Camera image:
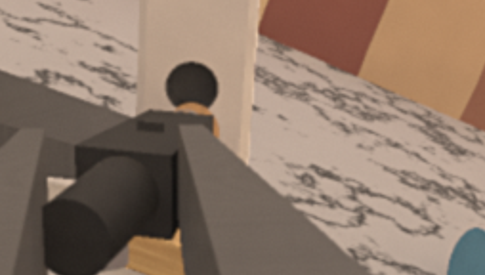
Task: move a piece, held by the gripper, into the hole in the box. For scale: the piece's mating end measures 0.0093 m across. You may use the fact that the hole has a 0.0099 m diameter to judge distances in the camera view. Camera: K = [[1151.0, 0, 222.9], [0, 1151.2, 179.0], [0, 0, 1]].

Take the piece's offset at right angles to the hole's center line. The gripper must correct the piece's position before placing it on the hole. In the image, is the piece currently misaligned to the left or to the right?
To the right
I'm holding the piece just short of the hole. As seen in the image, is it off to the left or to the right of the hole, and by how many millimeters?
To the right, 2.4 mm
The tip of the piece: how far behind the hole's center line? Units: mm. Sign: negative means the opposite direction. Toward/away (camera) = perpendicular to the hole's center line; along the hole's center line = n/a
2.0
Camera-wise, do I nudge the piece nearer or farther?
nearer
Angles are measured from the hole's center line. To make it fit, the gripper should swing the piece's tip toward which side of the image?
Left
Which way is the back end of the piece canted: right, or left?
It's canted left.
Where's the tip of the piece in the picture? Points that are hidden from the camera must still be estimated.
(194, 128)
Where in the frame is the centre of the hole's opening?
(191, 87)
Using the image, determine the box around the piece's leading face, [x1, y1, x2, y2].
[170, 104, 218, 153]
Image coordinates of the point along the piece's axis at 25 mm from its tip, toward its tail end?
(142, 175)
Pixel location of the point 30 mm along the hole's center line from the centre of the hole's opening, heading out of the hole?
(176, 138)
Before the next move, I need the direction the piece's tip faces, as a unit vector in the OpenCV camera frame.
[0.29, -0.32, 0.90]
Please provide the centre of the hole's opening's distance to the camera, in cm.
21.2 cm
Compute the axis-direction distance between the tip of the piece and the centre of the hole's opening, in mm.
16.7
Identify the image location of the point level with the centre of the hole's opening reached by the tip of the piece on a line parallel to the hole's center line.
(201, 101)
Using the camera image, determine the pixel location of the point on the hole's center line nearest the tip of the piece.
(183, 114)
